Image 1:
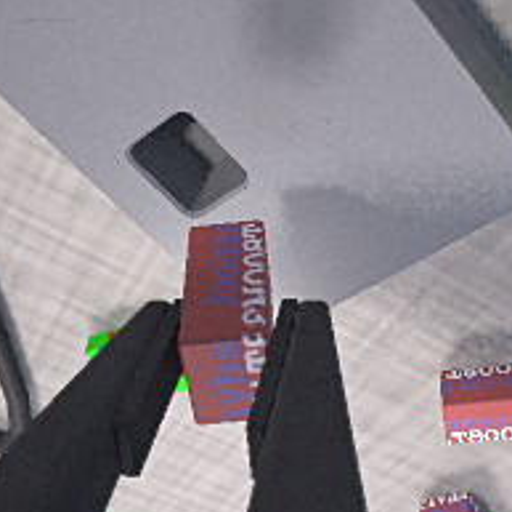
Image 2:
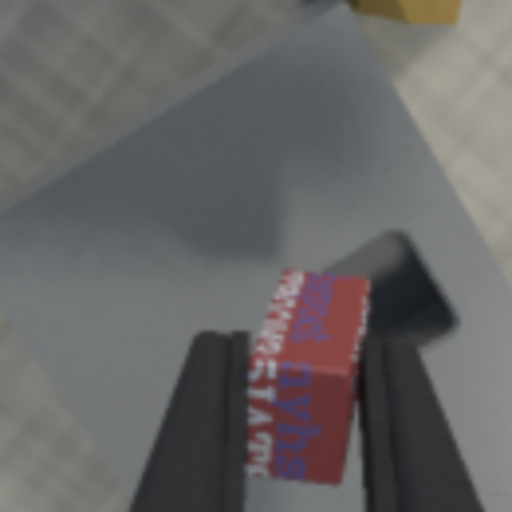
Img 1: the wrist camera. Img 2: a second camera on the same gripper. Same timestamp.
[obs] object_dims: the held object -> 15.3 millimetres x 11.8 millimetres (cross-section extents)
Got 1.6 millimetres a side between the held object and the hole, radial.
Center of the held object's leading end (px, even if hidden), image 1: [231, 262]
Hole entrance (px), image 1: [187, 166]
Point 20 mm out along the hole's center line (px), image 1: [165, 236]
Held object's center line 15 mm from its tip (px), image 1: [230, 318]
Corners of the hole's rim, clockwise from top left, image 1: [124, 153], [183, 109], [252, 180], [192, 218]
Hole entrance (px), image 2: [387, 302]
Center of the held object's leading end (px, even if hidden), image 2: [322, 324]
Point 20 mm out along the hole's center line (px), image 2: [399, 345]
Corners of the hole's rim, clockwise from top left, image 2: [313, 277], [400, 227], [460, 327], [375, 375]
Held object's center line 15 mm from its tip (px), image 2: [309, 372]
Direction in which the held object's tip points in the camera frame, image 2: [0.16, -0.37, 0.92]
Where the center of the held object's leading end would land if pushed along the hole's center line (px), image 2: [316, 277]
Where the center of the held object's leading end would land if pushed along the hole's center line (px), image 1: [249, 179]

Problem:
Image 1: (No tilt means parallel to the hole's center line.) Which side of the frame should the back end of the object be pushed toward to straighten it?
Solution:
Left

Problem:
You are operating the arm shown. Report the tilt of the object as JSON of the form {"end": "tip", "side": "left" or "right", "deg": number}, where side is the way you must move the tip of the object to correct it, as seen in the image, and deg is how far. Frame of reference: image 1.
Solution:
{"end": "tip", "side": "right", "deg": 5}

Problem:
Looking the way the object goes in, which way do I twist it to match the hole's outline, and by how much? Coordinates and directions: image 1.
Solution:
Counterclockwise, 35°

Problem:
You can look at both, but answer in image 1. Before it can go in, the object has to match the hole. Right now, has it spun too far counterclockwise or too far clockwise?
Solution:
clockwise

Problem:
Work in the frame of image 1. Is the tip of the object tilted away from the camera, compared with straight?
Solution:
Yes
